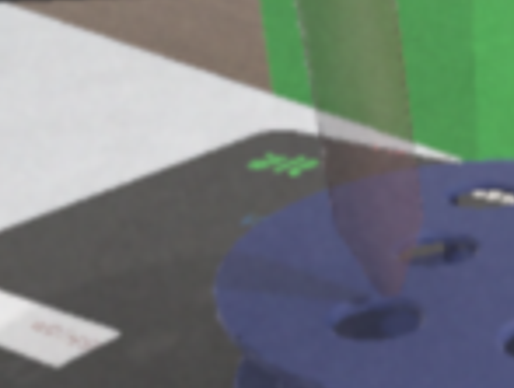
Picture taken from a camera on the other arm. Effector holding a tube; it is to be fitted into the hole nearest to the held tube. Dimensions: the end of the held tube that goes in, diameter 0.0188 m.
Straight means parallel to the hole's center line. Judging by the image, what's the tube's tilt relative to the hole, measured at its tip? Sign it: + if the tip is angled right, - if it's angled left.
3°

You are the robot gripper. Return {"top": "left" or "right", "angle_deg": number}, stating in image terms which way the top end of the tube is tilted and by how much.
{"top": "left", "angle_deg": 3}

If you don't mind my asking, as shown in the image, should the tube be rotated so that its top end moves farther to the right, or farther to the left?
Its top end should move 3° farther to the right.

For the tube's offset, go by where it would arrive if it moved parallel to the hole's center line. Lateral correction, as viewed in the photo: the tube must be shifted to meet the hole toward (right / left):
Left

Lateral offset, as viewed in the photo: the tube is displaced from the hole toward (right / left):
Right

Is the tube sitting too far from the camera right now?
Yes

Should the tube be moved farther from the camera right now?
No

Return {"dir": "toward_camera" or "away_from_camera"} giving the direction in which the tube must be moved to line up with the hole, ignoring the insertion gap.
{"dir": "toward_camera"}
